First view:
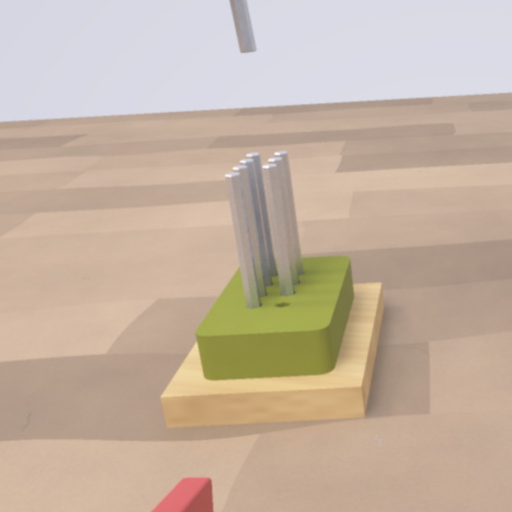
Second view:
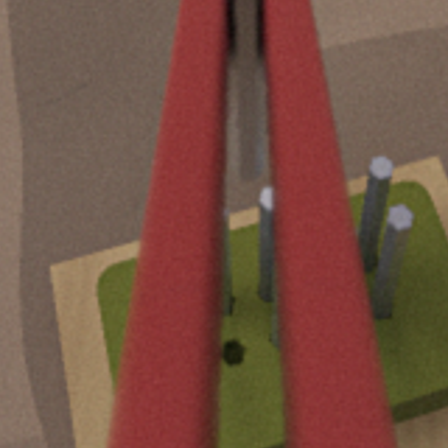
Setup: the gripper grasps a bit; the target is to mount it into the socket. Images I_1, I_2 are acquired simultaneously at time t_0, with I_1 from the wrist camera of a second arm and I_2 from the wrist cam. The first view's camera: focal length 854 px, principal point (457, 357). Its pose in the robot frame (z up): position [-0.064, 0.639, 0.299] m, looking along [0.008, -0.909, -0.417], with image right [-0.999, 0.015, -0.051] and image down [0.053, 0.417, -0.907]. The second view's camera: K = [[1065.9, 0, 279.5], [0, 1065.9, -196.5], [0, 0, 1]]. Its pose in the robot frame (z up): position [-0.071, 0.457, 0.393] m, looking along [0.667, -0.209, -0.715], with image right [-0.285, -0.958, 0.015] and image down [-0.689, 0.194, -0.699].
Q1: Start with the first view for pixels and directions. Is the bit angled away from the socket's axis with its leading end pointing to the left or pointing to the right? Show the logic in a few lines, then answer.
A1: Leading end at (248, 52)
10 mm back along its center line: (238, 2)
If it were straight, that would be at (241, 2)
The difference has a component of 3.0 px to the left
At about 4.85 px/mm, that's 3.0 / 4.85 = 0.6 mm
Its tail end leans asin(0.6 / 10) = 3° that way, so its leading end points to the right
Answer: Right
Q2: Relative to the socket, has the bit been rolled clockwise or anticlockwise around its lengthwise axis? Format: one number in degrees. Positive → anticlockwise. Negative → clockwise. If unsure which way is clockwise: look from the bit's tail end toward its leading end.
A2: -15
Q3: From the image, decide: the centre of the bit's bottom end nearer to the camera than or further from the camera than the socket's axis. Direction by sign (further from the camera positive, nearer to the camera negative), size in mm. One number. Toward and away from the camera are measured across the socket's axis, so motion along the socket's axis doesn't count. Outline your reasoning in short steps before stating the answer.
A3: The first view: leading end at (248, 52), socket at (282, 304)
The second view: leading end at (248, 168), socket at (233, 352)
Let g be the gap along the axis, d the offset away from the first view's camera, and s the offset to the right in the first view
s ≈ 0.6 mm
In the first view it looks 54.6 mm out along the axis: 0.94 g + 0.34 d = 54.6
In the second view it looks 2.6 mm across the axis (right is positive): 0.91 d + 0.41 s = 2.6
Solving: g = 57.1 mm, d = 2.6 mm
Answer: 2.6
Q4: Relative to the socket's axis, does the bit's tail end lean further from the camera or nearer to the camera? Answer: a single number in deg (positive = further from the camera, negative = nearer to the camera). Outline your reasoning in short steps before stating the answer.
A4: If it were straight, the bit would be seen about 86° from end-on
It's seen about 88° from end-on
Its tail end leans 88 - 86 = 2° further from the camera, so its leading end points nearer to the camera
Answer: 2
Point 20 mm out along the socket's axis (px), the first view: (270, 223)
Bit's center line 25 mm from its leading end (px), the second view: (246, 26)
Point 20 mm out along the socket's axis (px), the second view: (230, 301)
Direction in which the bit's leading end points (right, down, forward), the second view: [-0.01, 0.75, 0.67]
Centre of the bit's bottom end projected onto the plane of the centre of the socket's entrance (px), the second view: (250, 347)
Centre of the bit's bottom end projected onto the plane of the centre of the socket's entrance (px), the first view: (284, 300)
